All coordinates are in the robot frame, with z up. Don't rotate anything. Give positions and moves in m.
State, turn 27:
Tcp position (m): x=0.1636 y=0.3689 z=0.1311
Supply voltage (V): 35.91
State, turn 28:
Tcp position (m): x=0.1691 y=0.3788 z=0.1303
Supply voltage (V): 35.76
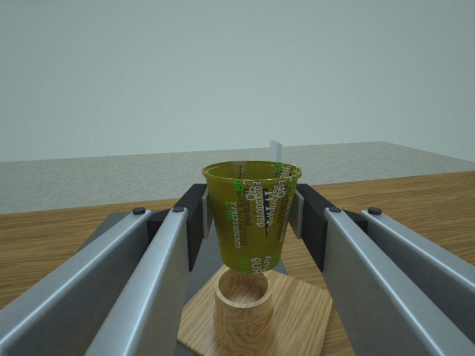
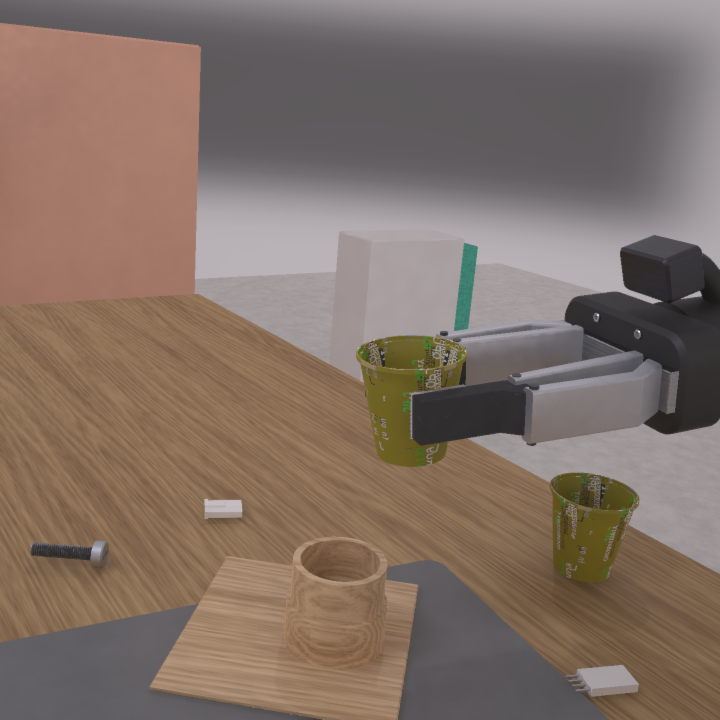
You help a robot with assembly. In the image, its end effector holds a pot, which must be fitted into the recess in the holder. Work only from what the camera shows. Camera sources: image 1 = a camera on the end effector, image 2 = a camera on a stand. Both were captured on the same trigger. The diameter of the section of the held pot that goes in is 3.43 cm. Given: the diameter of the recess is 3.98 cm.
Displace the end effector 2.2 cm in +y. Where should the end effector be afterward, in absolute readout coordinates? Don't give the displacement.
x=0.1691 y=0.4008 z=0.1303
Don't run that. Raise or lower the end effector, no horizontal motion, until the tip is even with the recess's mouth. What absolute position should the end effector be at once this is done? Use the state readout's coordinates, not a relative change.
x=0.1691 y=0.3788 z=0.0766
